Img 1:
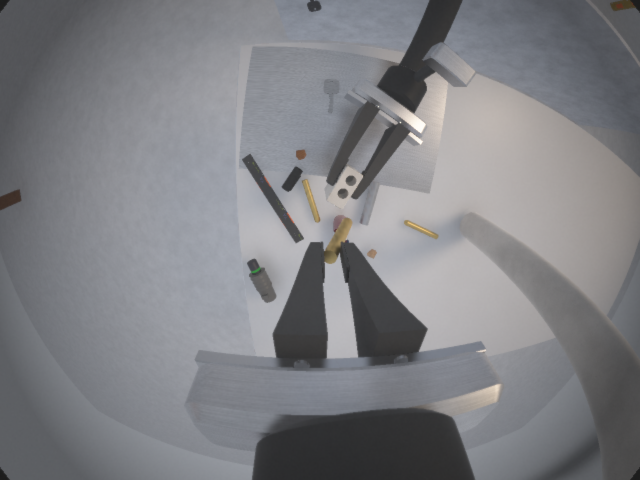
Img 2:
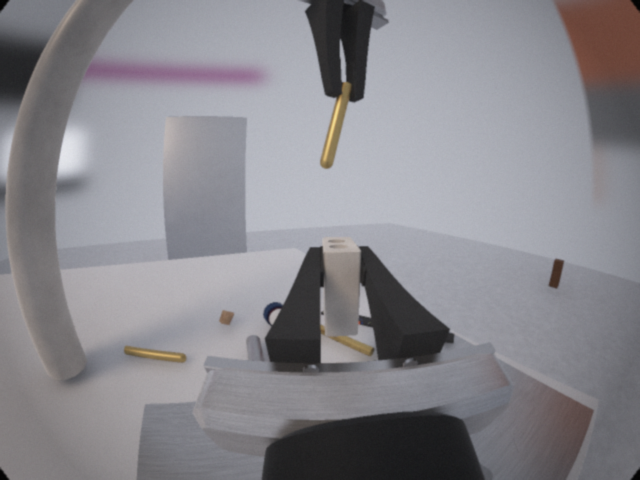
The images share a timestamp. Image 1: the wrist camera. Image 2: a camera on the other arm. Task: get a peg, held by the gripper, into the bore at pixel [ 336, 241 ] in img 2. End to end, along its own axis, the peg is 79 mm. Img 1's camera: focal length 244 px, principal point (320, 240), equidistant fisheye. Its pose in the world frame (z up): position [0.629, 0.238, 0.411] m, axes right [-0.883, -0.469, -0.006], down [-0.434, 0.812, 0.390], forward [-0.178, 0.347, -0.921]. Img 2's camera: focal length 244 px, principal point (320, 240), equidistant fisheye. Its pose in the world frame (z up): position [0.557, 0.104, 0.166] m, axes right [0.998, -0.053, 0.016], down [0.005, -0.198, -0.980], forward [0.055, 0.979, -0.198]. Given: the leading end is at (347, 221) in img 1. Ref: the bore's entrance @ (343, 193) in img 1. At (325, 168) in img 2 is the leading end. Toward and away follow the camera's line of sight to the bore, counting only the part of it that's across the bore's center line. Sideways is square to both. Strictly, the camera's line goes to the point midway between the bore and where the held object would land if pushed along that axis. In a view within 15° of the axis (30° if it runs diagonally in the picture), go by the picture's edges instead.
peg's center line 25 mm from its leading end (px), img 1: (343, 230)
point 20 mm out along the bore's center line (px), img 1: (344, 197)
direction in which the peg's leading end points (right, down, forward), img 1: [0.26, -0.38, 0.88]
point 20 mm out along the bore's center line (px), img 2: (336, 214)
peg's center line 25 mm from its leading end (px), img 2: (332, 139)
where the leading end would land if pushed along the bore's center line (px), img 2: (326, 238)
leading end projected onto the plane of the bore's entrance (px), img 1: (342, 205)
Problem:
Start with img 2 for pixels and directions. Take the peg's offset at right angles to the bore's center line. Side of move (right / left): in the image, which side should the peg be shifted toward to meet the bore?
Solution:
Right
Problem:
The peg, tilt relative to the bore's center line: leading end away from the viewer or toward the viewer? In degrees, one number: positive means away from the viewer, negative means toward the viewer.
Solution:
-8.6
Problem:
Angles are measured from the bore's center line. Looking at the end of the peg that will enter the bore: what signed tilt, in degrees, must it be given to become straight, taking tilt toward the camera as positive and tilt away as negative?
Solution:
-8.6°
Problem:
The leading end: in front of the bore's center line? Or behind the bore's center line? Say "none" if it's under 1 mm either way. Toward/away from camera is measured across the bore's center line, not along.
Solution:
behind
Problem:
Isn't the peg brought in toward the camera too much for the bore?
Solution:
No
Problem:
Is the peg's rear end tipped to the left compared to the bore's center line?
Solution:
no
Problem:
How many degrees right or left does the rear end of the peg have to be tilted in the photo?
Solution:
14.1° left.
